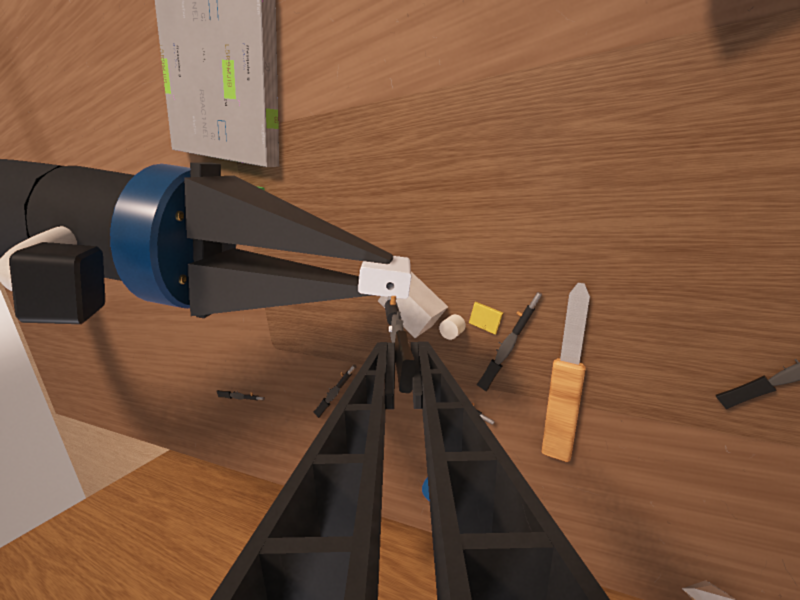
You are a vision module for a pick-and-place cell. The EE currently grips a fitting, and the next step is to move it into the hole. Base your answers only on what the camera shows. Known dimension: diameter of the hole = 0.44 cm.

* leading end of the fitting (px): (389, 299)
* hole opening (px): (390, 286)
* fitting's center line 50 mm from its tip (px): (396, 330)
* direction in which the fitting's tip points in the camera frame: [-0.09, -0.25, 0.97]
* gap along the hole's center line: 11.0 mm
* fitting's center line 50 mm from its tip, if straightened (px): (386, 343)
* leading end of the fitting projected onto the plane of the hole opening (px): (390, 292)

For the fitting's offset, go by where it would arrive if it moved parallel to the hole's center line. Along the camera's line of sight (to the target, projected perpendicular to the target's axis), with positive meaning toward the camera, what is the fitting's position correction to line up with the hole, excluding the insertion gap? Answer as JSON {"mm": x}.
{"mm": 3.4}

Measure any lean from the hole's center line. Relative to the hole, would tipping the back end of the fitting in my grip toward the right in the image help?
No

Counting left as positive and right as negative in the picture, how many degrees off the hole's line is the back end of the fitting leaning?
-4°

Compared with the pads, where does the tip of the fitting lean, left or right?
left

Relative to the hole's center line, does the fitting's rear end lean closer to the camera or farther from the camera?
closer
